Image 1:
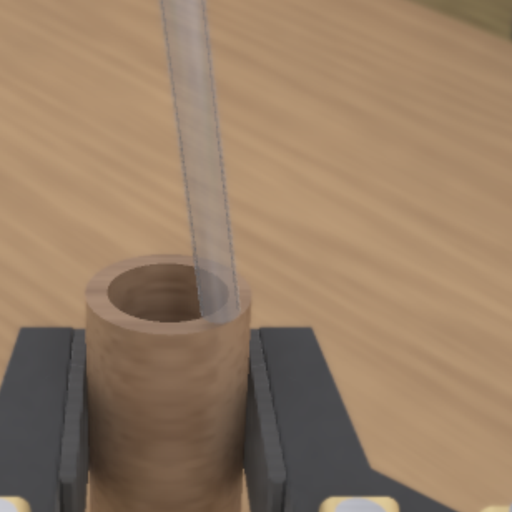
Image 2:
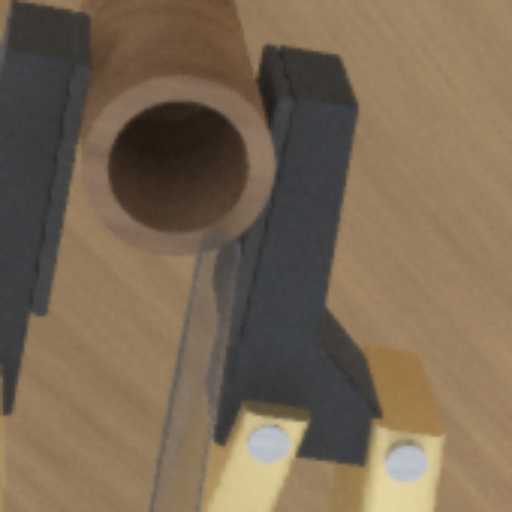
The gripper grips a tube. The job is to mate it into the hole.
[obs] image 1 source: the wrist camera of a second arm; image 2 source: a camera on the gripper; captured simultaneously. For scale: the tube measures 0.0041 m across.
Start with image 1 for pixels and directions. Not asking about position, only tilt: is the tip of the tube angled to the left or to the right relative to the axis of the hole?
Right
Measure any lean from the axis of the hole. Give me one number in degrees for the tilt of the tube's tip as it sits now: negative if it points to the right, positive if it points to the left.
-7.6°
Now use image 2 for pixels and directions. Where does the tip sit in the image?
(219, 248)
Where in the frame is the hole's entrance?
(178, 168)
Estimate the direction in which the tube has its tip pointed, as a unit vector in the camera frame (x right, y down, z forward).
[0.10, -0.53, 0.84]
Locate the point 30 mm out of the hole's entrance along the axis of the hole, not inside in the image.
(198, 308)
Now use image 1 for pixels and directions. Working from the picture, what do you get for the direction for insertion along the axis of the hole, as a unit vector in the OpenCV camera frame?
[0.00, 0.91, 0.41]
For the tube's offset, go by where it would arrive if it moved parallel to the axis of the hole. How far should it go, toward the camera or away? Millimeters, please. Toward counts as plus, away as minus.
-6.6 mm
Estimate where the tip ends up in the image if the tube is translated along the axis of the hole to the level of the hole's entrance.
(220, 323)
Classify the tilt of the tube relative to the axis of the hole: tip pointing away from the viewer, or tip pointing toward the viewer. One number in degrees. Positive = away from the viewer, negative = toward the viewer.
5.5
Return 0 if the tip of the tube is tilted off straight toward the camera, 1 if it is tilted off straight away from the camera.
1
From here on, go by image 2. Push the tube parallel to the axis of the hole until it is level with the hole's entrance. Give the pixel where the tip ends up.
(218, 242)
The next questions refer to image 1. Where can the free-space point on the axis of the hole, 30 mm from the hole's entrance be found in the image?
(171, 22)
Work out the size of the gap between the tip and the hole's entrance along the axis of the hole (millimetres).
1.4 mm
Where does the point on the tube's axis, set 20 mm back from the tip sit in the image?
(199, 138)
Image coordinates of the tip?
(220, 311)
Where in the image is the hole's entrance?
(168, 291)
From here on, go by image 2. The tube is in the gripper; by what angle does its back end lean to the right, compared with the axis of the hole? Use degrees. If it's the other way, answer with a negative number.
-9.2
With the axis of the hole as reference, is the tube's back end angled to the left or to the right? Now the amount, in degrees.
Left, 9.2 degrees
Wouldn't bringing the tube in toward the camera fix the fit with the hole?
Yes
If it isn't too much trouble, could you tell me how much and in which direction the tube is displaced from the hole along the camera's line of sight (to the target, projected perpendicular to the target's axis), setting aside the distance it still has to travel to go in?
8.2 mm away from the camera
